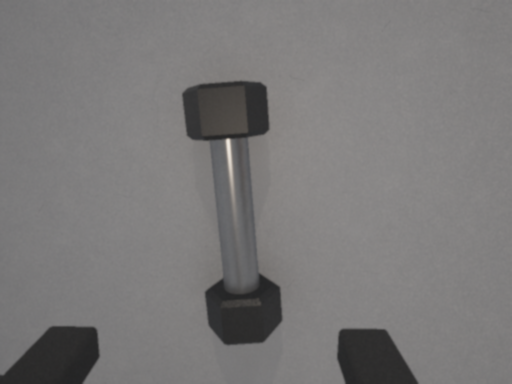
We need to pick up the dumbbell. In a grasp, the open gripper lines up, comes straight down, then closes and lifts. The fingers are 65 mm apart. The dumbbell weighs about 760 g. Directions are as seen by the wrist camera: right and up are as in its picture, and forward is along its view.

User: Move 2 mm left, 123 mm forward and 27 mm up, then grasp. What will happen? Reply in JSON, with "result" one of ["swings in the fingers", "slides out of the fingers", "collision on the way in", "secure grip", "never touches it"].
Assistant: {"result": "never touches it"}

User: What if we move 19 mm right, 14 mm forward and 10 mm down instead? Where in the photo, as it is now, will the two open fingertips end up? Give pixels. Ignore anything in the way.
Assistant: (178, 358) and (387, 360)

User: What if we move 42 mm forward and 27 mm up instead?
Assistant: (145, 229) and (313, 231)

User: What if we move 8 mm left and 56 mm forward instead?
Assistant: (136, 288) and (288, 289)

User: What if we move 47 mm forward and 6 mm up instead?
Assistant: (149, 278) and (311, 280)
